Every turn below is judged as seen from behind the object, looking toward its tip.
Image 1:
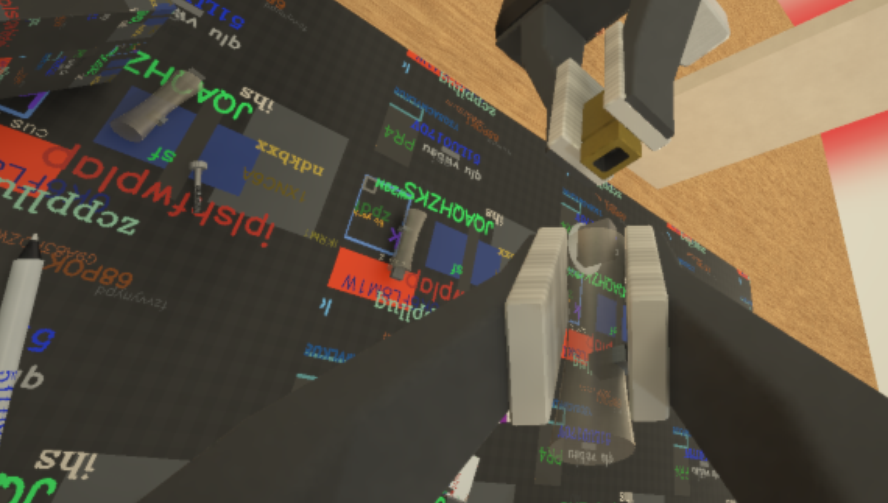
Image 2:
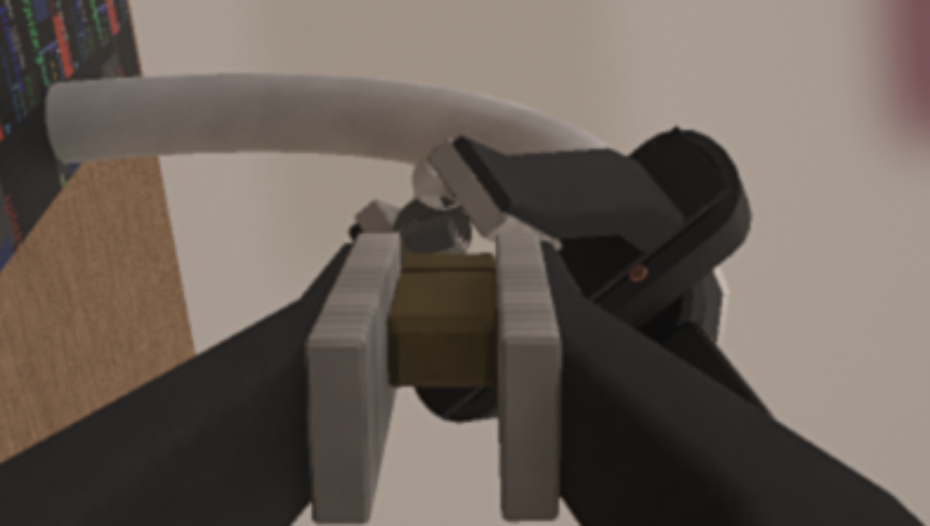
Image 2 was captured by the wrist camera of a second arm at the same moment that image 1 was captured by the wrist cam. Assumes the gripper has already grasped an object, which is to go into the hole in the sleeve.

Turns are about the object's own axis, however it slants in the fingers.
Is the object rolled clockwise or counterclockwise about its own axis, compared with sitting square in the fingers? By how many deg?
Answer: counterclockwise, 23°
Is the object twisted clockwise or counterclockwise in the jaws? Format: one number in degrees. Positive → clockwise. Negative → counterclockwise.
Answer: -23
